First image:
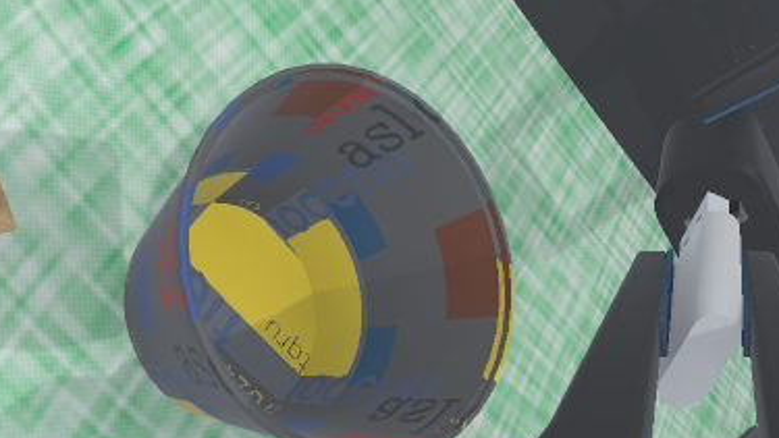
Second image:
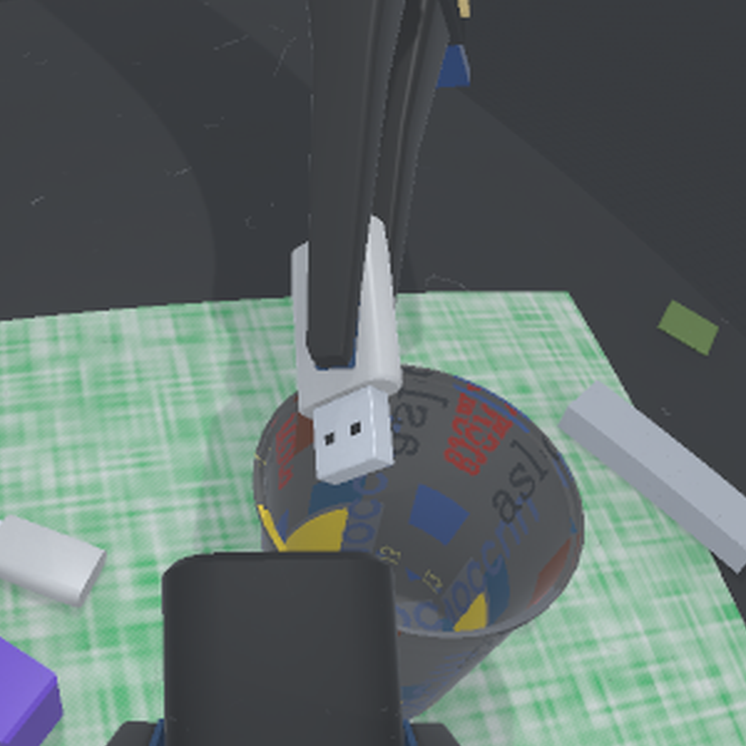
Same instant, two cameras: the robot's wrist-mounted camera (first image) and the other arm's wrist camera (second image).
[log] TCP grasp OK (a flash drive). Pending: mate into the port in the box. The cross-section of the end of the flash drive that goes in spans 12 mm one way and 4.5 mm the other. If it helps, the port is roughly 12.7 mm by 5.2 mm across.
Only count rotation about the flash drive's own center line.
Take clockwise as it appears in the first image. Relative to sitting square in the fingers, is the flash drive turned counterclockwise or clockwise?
clockwise
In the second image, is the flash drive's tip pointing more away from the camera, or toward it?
toward
